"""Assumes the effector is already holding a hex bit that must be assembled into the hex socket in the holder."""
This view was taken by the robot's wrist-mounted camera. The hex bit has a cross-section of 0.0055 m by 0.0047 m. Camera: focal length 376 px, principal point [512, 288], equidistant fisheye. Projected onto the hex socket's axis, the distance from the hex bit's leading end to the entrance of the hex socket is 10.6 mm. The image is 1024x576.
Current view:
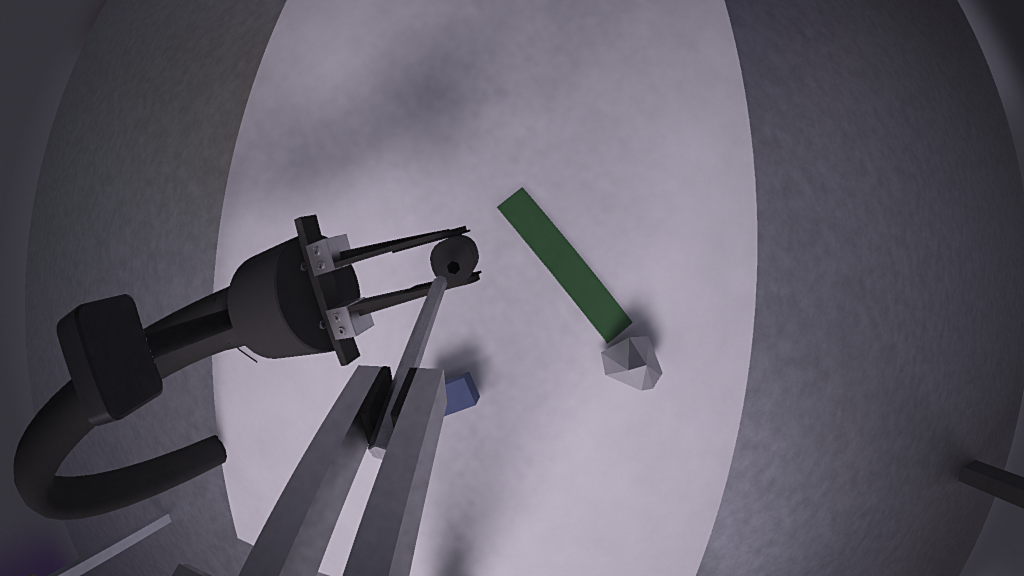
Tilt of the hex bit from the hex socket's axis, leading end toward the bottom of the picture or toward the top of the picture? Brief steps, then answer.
Leading end at [440, 281]
50 mm back along its center line: [410, 361]
If it were straight, that would be at [408, 316]
The difference has a component of 46.7 px toward the bottom of the picture
At about 3.58 px/mm, that's 46.7 / 3.58 = 13.0 mm
Its rear end leans asin(13.0 / 50) = 15° that way, so its leading end points toward the top of the picture
=> Up
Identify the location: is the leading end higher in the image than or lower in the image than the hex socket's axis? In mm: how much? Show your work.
Leading end at [440, 281], hex socket at [453, 267]
Gap along the axis ≈ 10.6 mm
Pushed straight in, it lands at [445, 276]
Its miss has a component of 8.8 px toward the bottom of the picture
Scale that way ≈ 2.4 px/mm
Offset = 8.8 / 2.4 = 3.7 mm
=> Lower, 3.7 mm
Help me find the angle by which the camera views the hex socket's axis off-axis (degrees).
12°
